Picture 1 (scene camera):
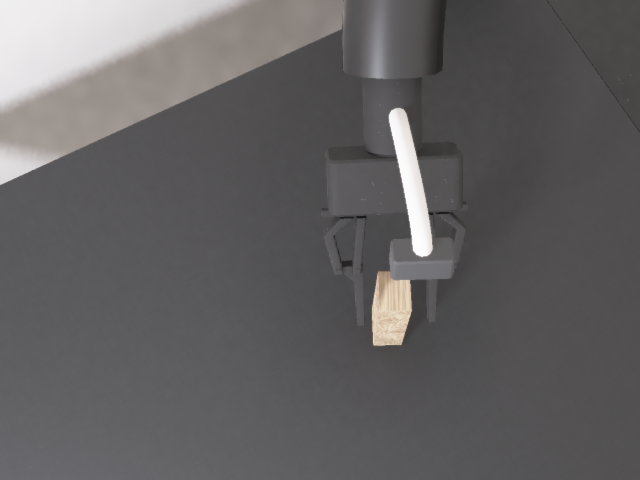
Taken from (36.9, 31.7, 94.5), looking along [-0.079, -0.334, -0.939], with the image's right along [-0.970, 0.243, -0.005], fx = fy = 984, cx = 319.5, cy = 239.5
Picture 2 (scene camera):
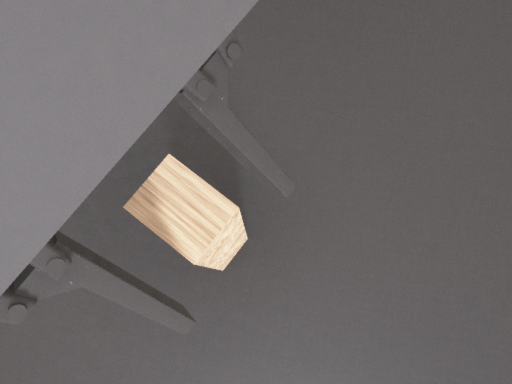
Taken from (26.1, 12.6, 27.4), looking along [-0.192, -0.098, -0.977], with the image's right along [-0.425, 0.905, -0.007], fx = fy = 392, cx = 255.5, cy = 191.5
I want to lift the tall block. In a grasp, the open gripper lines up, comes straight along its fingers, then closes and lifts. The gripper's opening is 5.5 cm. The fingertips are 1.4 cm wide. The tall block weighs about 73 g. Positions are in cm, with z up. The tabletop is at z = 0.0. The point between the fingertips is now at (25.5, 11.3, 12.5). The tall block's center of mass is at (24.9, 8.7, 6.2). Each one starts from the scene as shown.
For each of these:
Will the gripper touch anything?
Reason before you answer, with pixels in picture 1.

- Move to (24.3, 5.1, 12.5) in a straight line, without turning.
Path of the gripper's tip: (395, 320) to (390, 250)
Height above the table: 12.5 cm to 12.5 cm
Nothing is in the way.
Answer: No

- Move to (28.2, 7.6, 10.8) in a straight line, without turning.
Path of the gripper's tip: (395, 320) to (354, 293)
Height above the table: 12.5 cm to 10.8 cm
After 1.9 cm, a finger hits the tall block at (410, 289).
Answer: Yes

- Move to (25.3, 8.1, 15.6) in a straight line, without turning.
Path of the gripper's tip: (395, 320) to (390, 274)
Height above the table: 12.5 cm to 15.6 cm
Nothing is in the way.
Answer: No

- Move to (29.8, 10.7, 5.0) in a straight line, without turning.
Path of the gripper's tip: (395, 320) to (344, 347)
Height above the table: 12.5 cm to 5.0 cm
After 2.5 cm, a finger hits the tall block at (410, 283).
Answer: Yes

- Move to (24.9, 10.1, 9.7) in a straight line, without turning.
Path of the gripper's tip: (395, 320) to (397, 314)
Height above the table: 12.5 cm to 9.7 cm
Nothing is in the way.
Answer: No
